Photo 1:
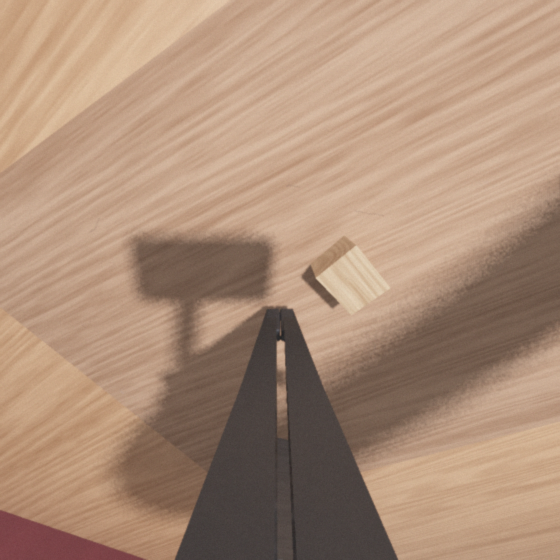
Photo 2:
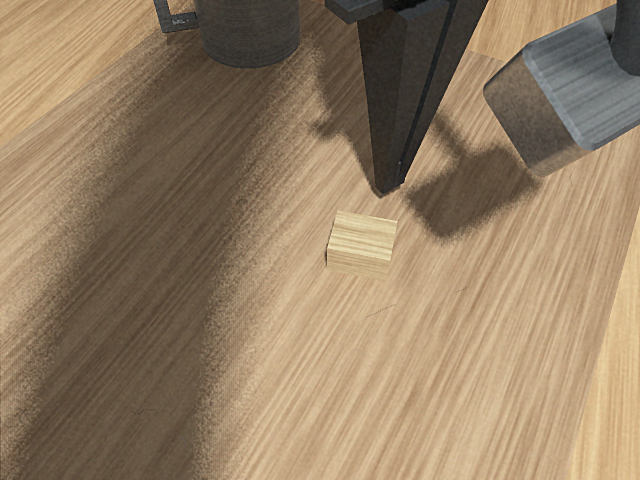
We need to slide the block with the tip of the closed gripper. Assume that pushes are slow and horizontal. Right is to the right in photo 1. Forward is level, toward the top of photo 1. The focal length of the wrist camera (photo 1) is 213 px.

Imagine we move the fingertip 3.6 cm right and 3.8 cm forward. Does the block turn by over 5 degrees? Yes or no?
Yes
